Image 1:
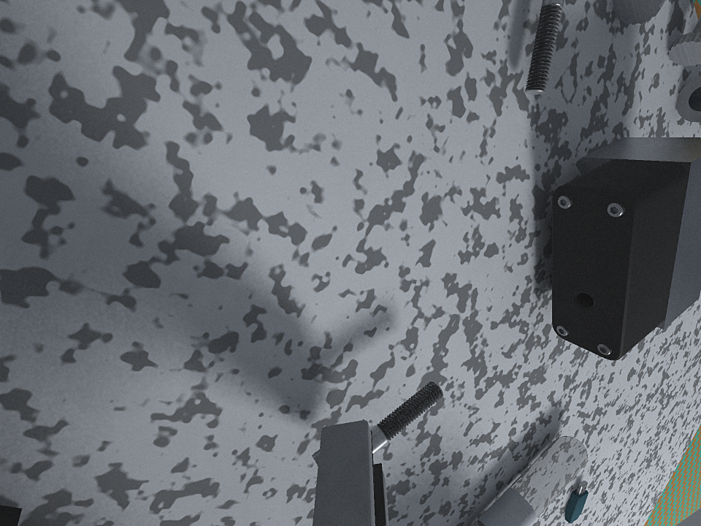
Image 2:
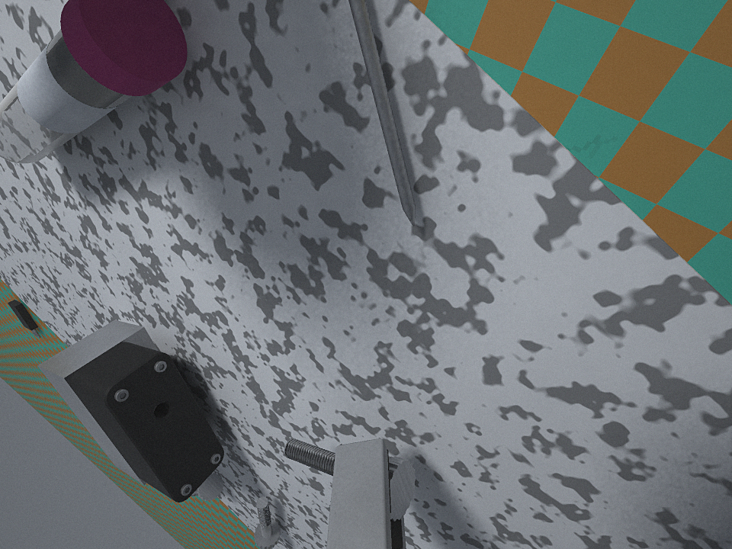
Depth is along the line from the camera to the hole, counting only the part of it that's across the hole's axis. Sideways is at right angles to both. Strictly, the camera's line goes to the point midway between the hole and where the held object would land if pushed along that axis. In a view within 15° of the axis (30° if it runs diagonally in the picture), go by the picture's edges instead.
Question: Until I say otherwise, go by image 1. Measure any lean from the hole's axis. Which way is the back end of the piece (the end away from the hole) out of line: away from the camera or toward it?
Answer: Away from the camera

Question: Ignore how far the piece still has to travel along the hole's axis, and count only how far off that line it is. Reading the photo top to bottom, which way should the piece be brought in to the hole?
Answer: Toward the bottom

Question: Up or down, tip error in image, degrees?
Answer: Up 3.6°

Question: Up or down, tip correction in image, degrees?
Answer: Down 3.6°

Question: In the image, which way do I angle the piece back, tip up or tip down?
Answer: Tip down

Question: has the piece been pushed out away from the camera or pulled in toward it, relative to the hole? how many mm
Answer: pushed out away from the camera, 3 mm

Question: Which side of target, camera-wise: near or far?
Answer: Far.
